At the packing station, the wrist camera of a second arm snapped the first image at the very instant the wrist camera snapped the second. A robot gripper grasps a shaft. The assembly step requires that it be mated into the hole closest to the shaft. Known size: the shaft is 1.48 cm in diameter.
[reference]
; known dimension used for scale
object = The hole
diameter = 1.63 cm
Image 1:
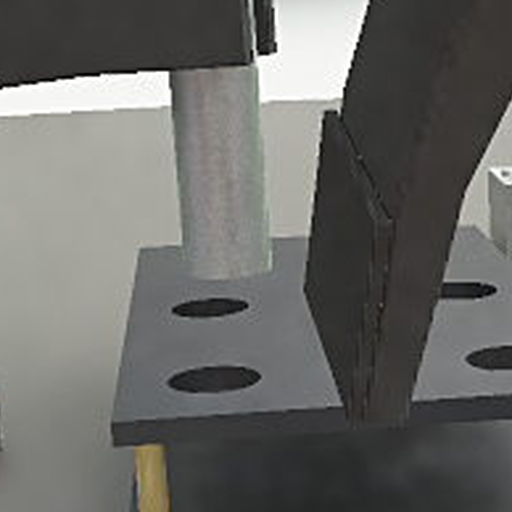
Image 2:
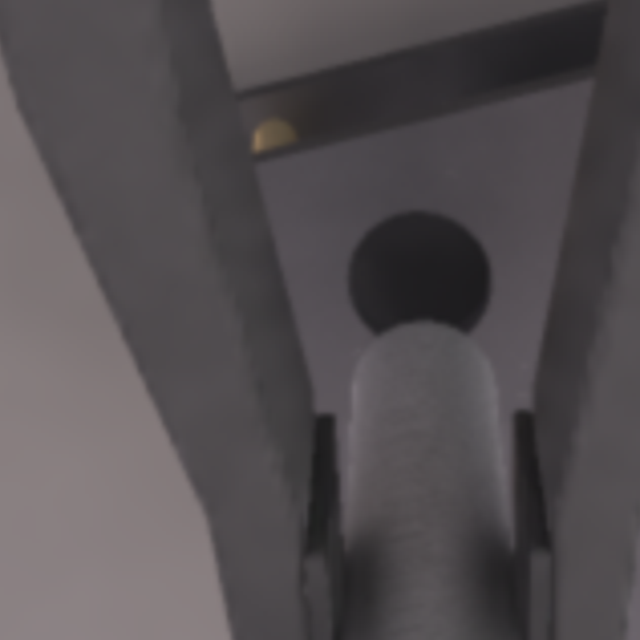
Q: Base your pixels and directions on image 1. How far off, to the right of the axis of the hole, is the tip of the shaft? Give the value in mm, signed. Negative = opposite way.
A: 4

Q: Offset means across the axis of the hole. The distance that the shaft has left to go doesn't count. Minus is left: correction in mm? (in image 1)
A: -4 mm

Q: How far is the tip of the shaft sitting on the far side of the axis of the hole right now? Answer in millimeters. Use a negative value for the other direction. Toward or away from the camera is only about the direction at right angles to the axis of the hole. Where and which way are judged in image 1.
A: -1

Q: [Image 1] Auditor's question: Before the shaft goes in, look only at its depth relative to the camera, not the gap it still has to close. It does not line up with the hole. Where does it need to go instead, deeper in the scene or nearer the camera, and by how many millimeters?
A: Deeper in the scene, 1 mm

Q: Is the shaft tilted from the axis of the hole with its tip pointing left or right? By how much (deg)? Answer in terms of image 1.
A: 0°

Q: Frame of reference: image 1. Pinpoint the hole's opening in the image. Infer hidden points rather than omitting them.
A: (214, 379)

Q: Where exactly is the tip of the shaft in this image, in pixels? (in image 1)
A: (228, 269)

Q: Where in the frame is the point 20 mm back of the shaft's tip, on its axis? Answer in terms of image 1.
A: (219, 152)

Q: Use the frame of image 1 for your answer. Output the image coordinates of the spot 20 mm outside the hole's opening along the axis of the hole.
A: (205, 266)

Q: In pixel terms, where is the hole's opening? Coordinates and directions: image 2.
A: (420, 282)

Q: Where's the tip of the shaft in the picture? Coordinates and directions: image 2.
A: (424, 389)

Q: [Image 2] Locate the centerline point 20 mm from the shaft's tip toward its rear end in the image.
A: (426, 480)

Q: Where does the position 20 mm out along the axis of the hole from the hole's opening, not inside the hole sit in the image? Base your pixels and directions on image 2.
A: (422, 357)

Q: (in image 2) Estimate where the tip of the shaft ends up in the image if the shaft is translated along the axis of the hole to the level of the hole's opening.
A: (422, 315)

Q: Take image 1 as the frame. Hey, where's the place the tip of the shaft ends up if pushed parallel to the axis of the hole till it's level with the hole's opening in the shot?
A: (236, 379)
